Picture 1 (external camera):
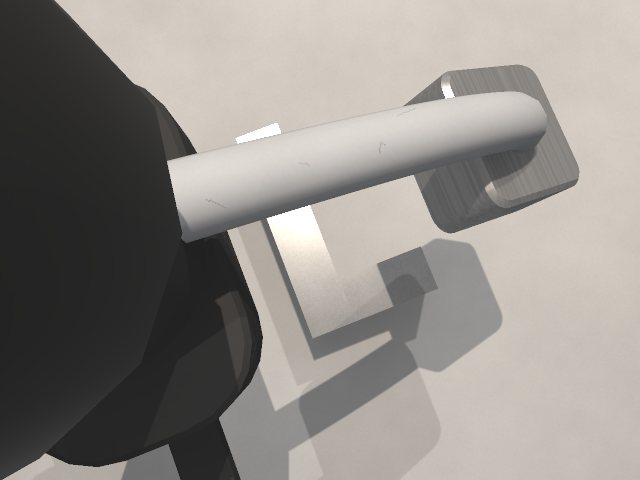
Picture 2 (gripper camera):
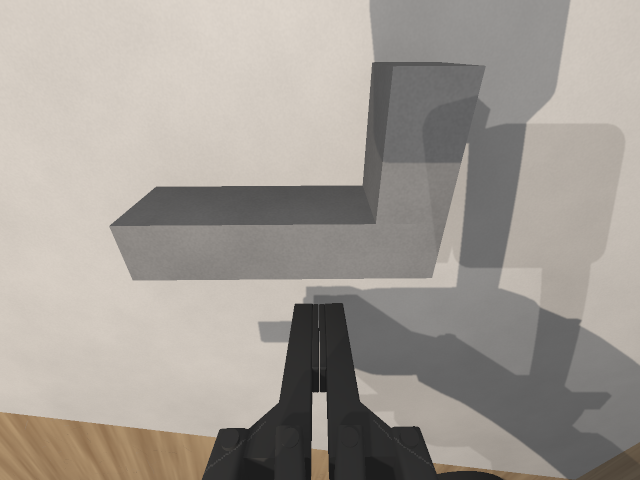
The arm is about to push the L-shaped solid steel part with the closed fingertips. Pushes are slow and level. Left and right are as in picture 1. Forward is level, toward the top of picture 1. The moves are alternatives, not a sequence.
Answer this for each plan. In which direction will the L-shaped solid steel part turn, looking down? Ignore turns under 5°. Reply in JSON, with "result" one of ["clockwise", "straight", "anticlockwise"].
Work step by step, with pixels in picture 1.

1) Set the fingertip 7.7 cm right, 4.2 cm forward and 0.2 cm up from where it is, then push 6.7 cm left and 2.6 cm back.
Center of mass: (321, 247)
Path: (388, 196) to (240, 253)
Looking along the push, its line passes 1.1 cm right of the center of mass.
Pushing on the right turns it counterclockwise.
Answer: {"result": "anticlockwise"}

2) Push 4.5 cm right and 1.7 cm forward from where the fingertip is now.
Center of mass: (321, 247)
Path: (217, 289) to (317, 250)
The line of the push goes through the center of mass.
That leaves almost no lever to turn it.
Answer: {"result": "straight"}

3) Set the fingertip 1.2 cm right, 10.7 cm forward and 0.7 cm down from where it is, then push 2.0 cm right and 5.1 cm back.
Center of mass: (321, 247)
Path: (249, 66) to (290, 170)
The line of the push goes through the center of mass.
That leaves almost no lever to turn it.
Answer: {"result": "straight"}

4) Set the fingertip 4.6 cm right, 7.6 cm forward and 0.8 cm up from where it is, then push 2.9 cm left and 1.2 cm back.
Center of mass: (321, 247)
Path: (319, 119) to (253, 144)
Looking along the push, its line passes 5.4 cm right of the center of mass.
Pushing on the right turns it counterclockwise.
Answer: {"result": "anticlockwise"}

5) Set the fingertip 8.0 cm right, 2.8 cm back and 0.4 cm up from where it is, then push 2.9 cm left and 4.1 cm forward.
Center of mass: (321, 247)
Path: (398, 353) to (332, 260)
Looking along the push, its line passes 0.1 cm right of the center of mass.
That leaves almost no lever to turn it.
Answer: {"result": "straight"}

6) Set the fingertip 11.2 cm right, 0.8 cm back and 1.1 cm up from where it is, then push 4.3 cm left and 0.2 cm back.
Center of mass: (321, 247)
Path: (474, 307) to (372, 312)
Looking along the push, its line passes 3.0 cm left of the center of mass.
The fingertip meets that side 72° from head-on, so it slides along it, and the force ends up near the center of mass.
Answer: {"result": "straight"}
